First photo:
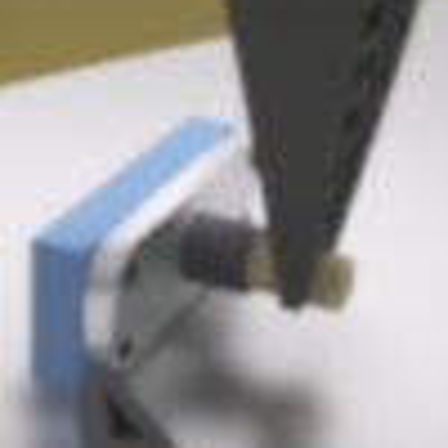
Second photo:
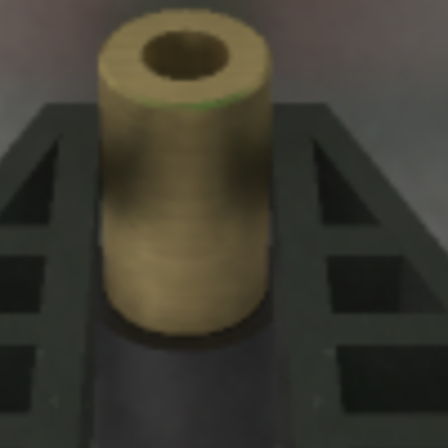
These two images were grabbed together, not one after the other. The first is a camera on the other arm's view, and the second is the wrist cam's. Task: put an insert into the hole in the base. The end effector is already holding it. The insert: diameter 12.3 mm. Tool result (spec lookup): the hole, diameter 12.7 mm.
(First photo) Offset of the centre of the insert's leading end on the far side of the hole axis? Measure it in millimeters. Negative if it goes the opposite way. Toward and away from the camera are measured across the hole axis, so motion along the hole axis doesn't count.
0.0
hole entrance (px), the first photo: (254, 261)
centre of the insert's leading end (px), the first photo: (255, 261)
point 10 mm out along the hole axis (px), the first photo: (298, 272)
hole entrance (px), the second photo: (185, 282)
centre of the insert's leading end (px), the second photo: (185, 280)
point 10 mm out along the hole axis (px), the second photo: (185, 179)
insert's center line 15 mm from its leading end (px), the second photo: (185, 121)
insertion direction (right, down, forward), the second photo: [0.00, 0.81, 0.58]
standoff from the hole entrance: 0.2 mm
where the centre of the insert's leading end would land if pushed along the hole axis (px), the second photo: (185, 282)
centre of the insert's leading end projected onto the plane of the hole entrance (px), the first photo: (254, 261)
